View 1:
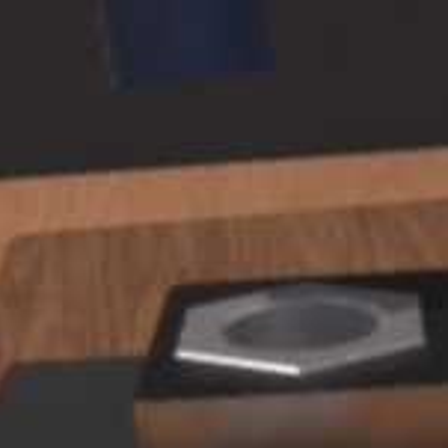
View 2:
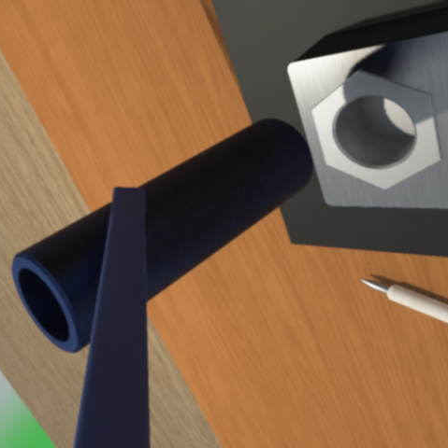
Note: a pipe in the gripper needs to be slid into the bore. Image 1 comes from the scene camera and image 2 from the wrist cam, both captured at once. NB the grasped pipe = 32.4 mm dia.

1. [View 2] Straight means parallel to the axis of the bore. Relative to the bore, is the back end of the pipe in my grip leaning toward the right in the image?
No
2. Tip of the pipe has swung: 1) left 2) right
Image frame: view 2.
2
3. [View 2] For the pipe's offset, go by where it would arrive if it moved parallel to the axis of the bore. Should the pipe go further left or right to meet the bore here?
right
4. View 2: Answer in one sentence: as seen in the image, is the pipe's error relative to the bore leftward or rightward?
Its error is leftward.
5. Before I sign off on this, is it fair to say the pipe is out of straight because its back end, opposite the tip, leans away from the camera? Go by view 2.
No
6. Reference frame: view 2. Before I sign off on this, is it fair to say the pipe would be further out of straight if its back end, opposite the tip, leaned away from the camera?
No
